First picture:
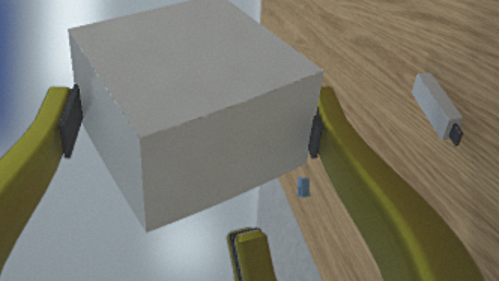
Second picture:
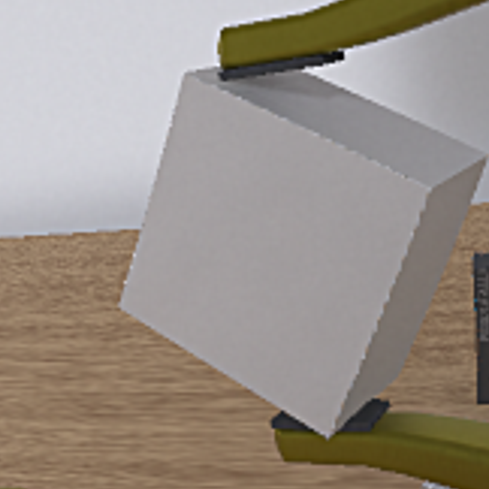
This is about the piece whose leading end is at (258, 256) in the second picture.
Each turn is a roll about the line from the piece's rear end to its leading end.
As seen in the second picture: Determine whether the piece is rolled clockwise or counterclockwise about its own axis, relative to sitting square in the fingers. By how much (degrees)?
clockwise, 29 deg
